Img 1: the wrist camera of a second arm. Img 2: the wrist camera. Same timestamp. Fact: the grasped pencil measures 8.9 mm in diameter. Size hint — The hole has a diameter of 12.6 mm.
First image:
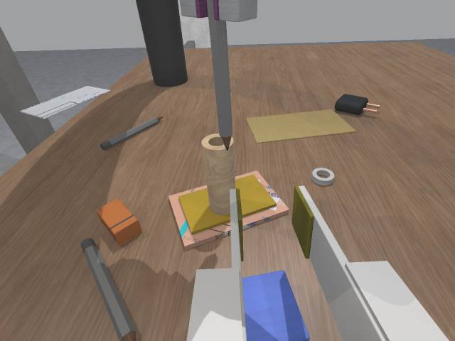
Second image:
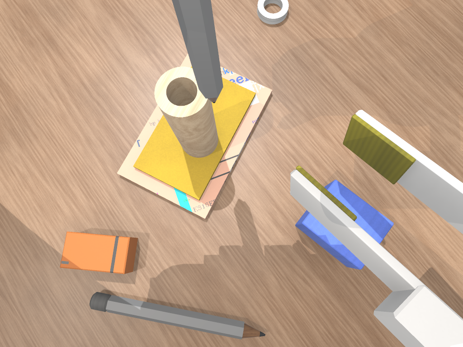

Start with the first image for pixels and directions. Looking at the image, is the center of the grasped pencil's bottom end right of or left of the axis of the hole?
right
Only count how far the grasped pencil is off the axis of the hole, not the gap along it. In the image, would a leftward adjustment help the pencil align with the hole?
Yes
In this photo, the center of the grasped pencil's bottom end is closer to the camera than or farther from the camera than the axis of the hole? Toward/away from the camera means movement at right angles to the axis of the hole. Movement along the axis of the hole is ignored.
closer
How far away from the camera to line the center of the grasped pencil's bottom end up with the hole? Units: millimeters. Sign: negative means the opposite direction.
13
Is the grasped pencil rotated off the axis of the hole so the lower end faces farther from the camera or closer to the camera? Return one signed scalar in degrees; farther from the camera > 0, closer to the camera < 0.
-1
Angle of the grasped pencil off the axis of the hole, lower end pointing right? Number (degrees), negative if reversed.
1
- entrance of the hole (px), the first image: (217, 141)
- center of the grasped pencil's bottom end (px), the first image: (227, 150)
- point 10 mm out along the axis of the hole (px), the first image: (216, 128)
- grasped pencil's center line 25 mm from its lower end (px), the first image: (224, 114)
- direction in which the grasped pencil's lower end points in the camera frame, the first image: [0.05, 0.80, 0.60]
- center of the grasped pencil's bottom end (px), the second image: (214, 102)
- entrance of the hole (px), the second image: (181, 91)
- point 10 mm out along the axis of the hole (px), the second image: (177, 79)
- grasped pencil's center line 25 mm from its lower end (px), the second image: (206, 69)
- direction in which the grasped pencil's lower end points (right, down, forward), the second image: [0.04, 0.21, 0.98]
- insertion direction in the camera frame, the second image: [0.02, 0.21, 0.98]
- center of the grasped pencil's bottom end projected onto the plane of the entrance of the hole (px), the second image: (214, 102)
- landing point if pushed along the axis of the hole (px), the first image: (227, 150)
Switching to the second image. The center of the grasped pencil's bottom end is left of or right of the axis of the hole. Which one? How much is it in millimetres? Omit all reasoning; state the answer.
11 mm right
